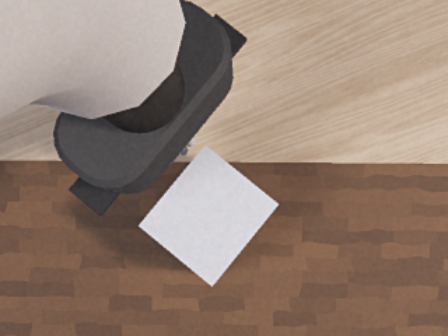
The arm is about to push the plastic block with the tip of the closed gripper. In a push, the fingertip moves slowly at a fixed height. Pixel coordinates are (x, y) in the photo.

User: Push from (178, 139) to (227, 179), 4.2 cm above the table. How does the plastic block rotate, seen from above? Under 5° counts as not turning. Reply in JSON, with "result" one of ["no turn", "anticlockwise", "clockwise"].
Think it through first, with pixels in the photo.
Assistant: In the photo, it goes mostly right.
The center of mass is at (212, 216).
The push's line passes above the center of mass.
Pushing right, above the center of mass, turns it clockwise.
Answer: {"result": "clockwise"}
